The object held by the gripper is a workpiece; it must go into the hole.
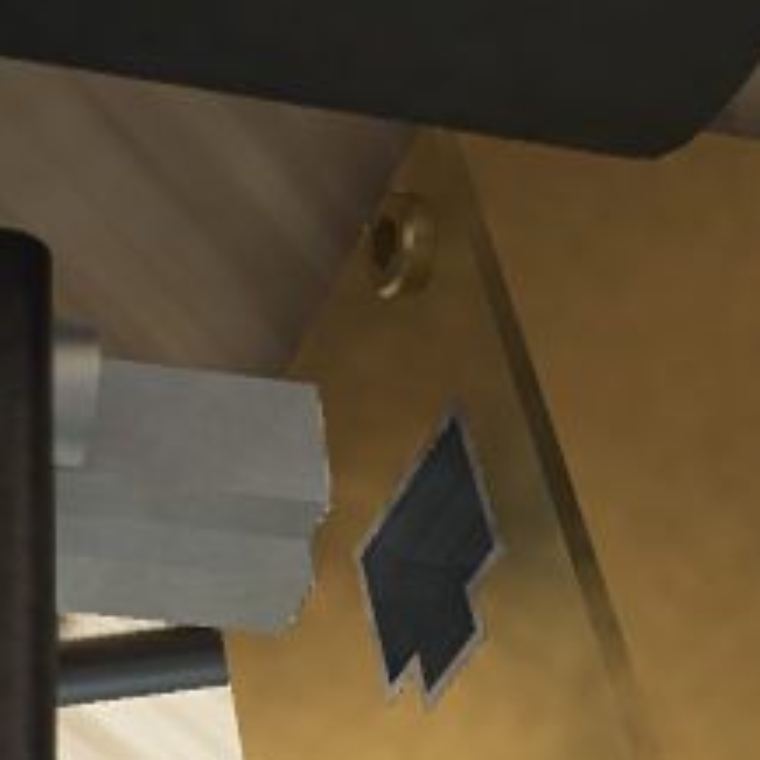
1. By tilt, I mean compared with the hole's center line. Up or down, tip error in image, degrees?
Down 2°
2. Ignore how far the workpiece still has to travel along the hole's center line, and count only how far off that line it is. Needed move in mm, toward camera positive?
4 mm
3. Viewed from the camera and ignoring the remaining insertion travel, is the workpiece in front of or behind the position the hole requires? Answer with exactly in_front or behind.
behind
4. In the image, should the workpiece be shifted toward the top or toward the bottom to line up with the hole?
Toward the bottom
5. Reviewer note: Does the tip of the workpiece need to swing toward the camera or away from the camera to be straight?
The tip needs to swing 5° away from the camera.
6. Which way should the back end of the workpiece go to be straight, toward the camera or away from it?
Toward the camera, by 5°.
